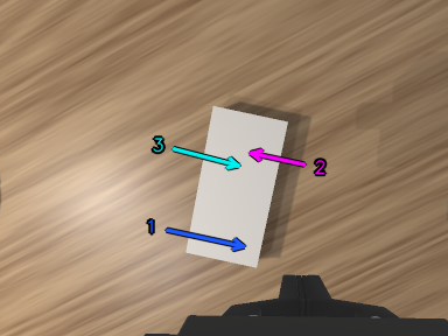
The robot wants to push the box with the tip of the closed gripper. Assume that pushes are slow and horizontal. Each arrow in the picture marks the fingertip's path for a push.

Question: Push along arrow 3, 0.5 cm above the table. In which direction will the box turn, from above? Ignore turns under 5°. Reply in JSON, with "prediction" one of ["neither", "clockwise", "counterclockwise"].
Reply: {"prediction": "clockwise"}
